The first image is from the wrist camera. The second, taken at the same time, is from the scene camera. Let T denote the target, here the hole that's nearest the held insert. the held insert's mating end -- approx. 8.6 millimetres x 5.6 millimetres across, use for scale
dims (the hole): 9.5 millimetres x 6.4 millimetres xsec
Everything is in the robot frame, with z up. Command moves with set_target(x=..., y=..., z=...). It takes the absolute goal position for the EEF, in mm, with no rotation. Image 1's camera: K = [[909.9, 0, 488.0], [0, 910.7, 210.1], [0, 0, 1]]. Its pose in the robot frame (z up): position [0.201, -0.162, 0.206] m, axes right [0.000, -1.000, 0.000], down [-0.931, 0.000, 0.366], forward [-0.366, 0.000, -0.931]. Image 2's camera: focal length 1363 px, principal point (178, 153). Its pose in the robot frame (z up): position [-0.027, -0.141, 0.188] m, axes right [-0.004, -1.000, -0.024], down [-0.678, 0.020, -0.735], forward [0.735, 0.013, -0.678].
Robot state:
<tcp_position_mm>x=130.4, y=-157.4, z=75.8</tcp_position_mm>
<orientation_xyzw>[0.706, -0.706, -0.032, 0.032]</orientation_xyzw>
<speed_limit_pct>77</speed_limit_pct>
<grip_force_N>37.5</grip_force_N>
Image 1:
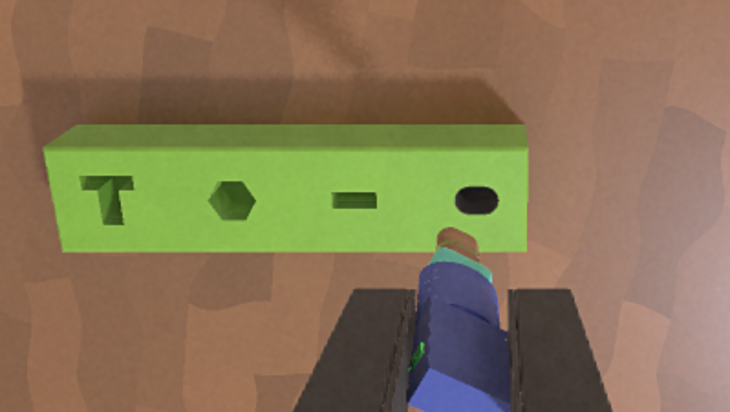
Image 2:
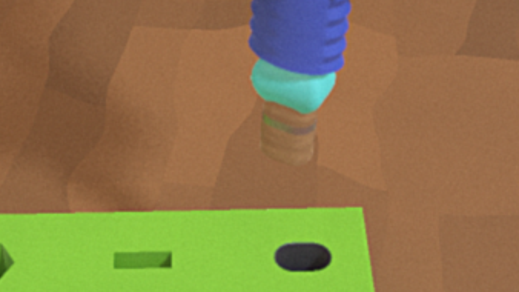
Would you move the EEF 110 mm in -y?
set_target(x=130.4, y=-267.4, z=75.8)
